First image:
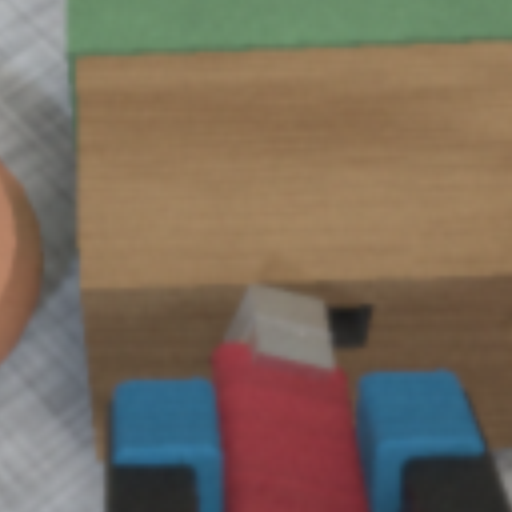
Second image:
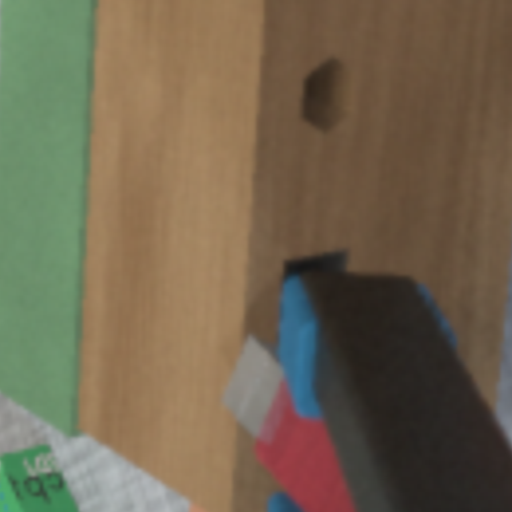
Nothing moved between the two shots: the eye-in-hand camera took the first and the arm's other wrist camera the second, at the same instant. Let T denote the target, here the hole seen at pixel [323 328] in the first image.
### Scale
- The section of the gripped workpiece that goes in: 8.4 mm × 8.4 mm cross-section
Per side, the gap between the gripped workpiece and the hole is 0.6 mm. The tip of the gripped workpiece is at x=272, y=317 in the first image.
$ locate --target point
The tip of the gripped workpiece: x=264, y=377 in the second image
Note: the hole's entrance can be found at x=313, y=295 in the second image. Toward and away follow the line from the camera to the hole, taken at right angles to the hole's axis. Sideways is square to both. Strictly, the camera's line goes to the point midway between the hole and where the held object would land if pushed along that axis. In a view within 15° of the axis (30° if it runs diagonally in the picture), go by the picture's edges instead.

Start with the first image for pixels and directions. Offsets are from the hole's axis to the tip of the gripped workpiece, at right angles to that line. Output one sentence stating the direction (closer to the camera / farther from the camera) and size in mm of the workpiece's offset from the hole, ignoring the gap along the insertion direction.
The workpiece is 11.7 mm closer to the camera.
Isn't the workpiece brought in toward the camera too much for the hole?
Yes
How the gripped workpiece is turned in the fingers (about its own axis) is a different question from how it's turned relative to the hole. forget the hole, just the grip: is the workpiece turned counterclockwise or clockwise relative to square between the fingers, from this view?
clockwise
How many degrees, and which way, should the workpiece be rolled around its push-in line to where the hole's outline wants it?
21° counterclockwise.
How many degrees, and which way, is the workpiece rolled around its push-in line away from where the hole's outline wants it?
21° clockwise.
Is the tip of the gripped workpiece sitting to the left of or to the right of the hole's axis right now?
Left
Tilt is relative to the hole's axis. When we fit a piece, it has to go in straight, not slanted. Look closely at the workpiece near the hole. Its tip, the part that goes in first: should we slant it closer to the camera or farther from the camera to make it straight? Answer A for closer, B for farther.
A
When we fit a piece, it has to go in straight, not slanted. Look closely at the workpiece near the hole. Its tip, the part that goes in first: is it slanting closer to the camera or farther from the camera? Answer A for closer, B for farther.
B
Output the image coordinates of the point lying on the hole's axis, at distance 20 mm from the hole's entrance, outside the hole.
x=338, y=488
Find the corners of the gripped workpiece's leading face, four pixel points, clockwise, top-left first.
x=252, y=282, x=321, y=300, x=292, y=351, x=225, y=335
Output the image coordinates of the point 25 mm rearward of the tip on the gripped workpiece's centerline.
x=293, y=489
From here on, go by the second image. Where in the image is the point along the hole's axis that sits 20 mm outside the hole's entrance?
x=437, y=350
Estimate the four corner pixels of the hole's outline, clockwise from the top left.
x=286, y=263, x=345, y=252, x=339, y=326, x=280, y=339
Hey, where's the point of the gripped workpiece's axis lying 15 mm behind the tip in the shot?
x=318, y=430
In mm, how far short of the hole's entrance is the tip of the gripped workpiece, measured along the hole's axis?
4.5 mm
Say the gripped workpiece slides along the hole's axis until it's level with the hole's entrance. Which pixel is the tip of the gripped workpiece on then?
x=239, y=363
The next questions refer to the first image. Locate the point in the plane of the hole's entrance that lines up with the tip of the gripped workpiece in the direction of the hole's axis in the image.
x=270, y=281
